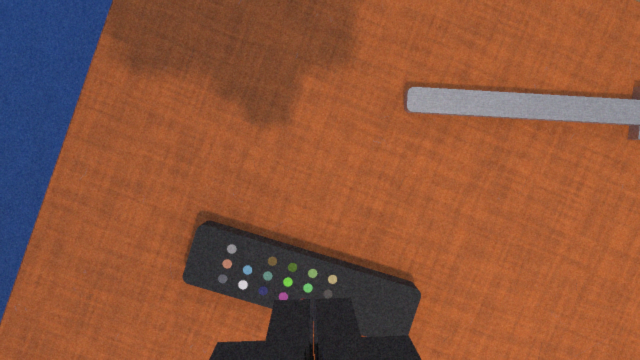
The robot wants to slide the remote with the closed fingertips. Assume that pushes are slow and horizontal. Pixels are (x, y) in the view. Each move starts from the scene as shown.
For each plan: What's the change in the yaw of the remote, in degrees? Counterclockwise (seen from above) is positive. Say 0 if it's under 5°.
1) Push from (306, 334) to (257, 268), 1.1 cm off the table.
-9
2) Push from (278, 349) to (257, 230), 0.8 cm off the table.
-35
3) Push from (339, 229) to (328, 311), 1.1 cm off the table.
-31
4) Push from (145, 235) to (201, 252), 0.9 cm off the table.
0
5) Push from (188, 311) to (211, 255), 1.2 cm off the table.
-19
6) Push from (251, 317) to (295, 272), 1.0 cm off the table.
-16
